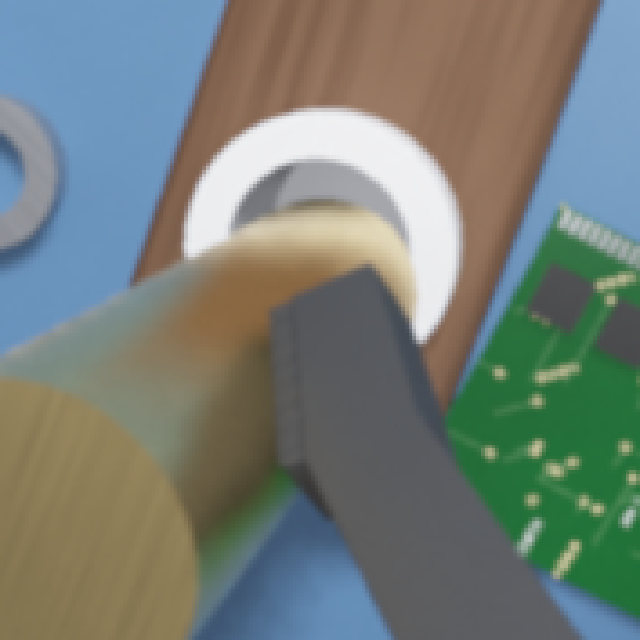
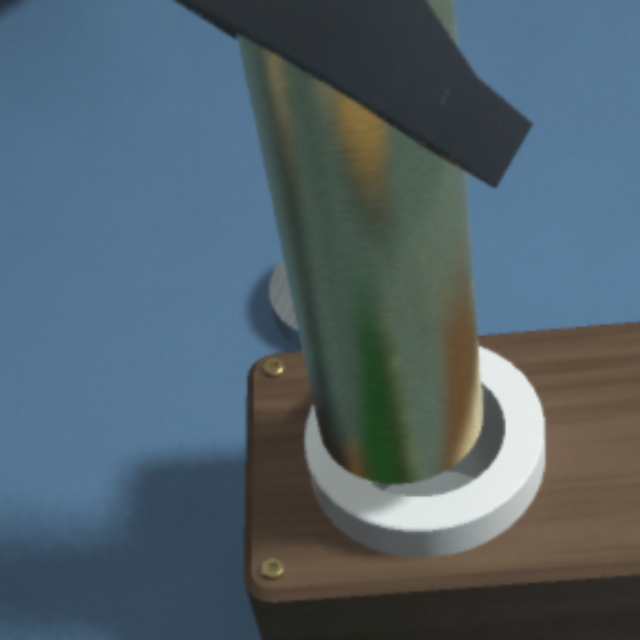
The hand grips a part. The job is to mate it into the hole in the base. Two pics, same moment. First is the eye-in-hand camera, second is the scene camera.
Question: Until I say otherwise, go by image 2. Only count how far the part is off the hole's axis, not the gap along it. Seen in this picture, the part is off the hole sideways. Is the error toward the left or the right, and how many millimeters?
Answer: Toward the left, 3.6 mm
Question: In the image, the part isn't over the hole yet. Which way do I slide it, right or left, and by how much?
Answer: Right, 3.6 mm
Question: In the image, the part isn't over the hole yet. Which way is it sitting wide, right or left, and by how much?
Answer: Left, 3.6 mm
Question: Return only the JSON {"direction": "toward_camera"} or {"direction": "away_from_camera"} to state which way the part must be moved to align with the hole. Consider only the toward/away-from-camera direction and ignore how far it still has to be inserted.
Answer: {"direction": "away_from_camera"}
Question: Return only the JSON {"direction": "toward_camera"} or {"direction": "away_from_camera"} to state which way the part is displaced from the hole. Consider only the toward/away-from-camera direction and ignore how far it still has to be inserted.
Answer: {"direction": "toward_camera"}
